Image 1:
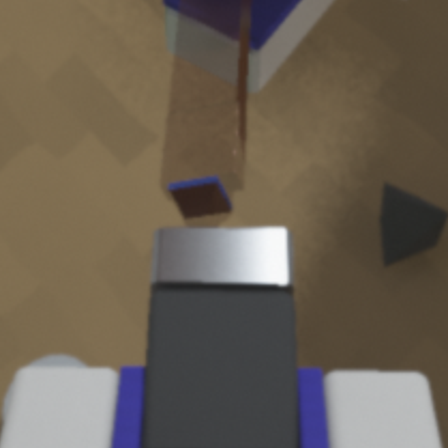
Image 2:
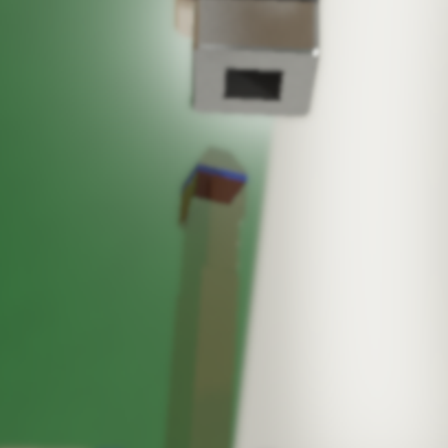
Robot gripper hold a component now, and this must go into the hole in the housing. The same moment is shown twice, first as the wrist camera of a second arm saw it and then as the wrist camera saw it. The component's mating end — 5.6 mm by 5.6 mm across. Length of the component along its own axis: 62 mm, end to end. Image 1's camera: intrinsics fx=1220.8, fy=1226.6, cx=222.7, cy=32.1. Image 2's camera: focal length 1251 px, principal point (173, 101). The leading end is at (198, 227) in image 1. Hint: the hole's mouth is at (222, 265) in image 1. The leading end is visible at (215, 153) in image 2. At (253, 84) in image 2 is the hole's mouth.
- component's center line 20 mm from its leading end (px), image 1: (208, 90)
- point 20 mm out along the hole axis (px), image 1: (224, 115)
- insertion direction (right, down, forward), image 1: [-0.01, 0.71, -0.70]
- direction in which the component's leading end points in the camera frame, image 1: [-0.05, 0.70, -0.71]
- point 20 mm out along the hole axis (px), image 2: (247, 251)
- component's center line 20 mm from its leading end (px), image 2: (204, 324)
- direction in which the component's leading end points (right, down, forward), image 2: [0.08, -0.83, 0.56]
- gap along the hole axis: 7 mm
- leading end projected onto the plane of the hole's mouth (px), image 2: (218, 96)
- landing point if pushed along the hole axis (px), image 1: (196, 284)

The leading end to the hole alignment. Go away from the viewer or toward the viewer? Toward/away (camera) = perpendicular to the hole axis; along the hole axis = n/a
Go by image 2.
toward

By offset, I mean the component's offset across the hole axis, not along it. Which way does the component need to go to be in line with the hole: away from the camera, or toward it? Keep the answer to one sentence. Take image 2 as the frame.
It needs to go toward the camera.

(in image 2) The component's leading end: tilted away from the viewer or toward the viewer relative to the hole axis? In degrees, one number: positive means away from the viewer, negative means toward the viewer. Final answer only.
2

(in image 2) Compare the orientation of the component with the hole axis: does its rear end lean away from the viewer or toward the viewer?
toward

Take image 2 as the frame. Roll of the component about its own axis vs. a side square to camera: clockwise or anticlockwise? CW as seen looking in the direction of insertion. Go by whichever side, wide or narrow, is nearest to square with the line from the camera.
clockwise

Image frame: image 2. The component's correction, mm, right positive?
4 mm

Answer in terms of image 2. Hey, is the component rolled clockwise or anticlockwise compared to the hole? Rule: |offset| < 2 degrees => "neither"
clockwise
